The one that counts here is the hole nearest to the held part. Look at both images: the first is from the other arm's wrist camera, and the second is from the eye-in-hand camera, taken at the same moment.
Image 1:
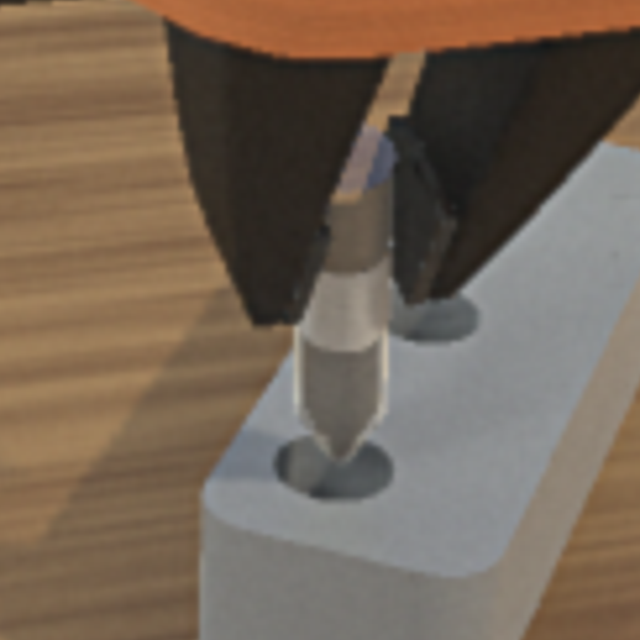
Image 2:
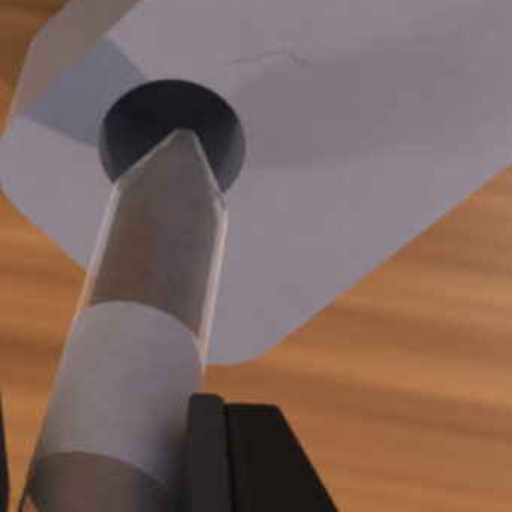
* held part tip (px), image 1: (339, 455)
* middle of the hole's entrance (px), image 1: (334, 466)
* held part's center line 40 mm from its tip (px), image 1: (343, 209)
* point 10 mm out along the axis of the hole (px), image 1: (339, 392)
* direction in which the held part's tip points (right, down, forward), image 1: [-0.09, 0.52, 0.85]
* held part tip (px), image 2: (184, 139)
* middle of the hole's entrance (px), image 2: (171, 146)
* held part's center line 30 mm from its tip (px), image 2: (119, 423)
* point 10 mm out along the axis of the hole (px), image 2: (172, 202)
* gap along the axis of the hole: 0.5 mm
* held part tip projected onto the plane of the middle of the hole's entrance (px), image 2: (184, 136)
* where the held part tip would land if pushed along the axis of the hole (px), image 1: (339, 459)
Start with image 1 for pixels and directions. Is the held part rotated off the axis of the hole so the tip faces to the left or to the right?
right
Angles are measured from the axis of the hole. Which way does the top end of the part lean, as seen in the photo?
Left
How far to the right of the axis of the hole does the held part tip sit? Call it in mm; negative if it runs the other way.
+0.5
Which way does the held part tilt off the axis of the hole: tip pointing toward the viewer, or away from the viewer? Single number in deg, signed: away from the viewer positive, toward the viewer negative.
+17
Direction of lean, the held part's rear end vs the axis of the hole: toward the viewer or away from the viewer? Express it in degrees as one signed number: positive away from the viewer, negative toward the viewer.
-17
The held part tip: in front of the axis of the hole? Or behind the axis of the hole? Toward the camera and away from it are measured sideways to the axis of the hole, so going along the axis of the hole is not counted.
behind
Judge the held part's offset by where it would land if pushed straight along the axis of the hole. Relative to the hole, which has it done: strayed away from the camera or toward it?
away
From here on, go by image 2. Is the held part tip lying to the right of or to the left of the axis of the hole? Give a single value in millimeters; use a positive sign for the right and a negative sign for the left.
+1.2
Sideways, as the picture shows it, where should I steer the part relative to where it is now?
Further left
